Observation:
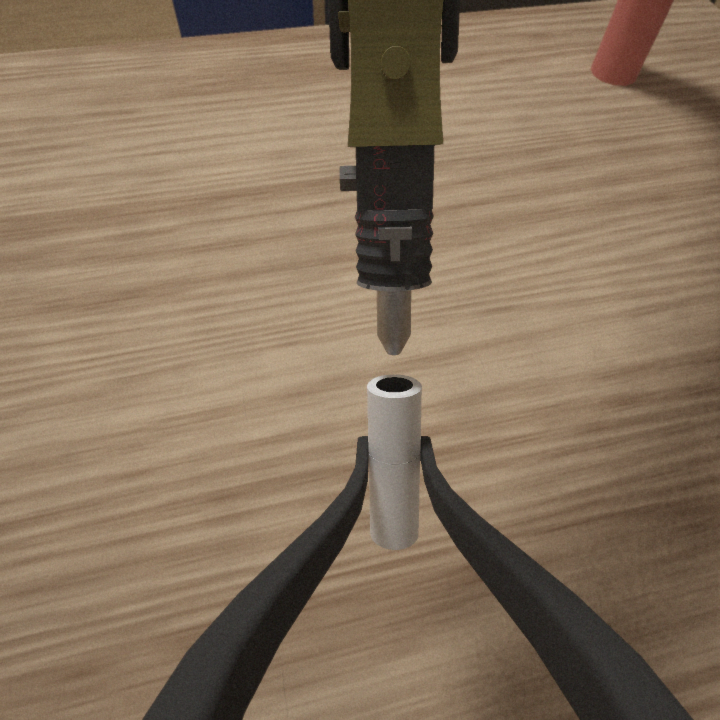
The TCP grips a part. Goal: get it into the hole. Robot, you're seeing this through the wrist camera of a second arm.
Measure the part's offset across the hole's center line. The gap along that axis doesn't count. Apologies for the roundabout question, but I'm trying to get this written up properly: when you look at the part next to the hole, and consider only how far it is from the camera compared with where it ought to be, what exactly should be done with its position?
Move it closer to the camera
